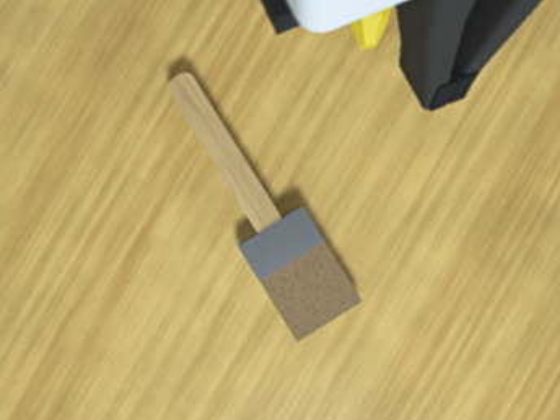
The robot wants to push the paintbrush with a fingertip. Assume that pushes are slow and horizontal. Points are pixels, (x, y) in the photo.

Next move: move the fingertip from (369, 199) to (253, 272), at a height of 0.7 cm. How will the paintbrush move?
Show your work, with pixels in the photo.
In the photo, it goes mostly left.
The center of mass is at (268, 224).
The push's line passes below the center of mass.
Pushing left, below the center of mass, turns it clockwise.
Answer: It slides, and turns clockwise by about 30° (seen from above).
